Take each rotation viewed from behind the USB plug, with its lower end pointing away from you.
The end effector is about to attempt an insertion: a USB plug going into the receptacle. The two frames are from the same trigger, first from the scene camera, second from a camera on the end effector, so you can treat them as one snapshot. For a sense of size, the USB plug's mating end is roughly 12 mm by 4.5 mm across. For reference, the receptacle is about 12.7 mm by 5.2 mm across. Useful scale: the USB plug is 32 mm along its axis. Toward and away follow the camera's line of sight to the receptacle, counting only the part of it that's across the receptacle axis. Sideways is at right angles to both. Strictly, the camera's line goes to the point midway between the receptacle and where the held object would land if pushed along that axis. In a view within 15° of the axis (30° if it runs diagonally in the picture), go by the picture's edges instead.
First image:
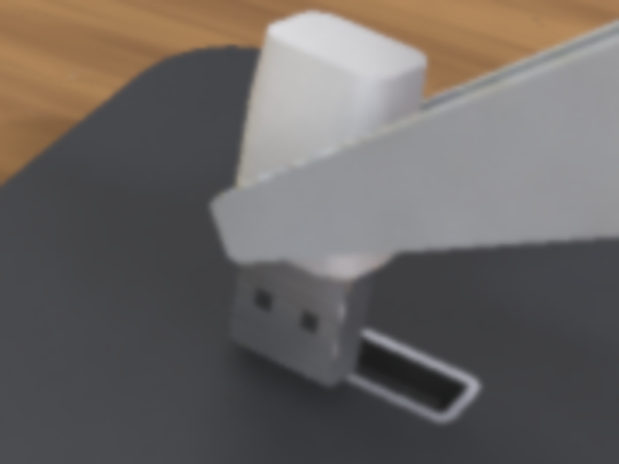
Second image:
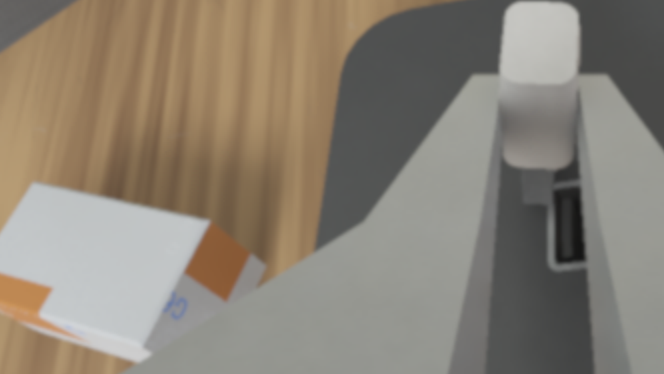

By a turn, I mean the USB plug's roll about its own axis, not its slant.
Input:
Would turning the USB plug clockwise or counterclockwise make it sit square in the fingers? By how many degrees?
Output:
Counterclockwise, 3.3°

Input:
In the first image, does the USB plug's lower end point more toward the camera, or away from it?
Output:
Away
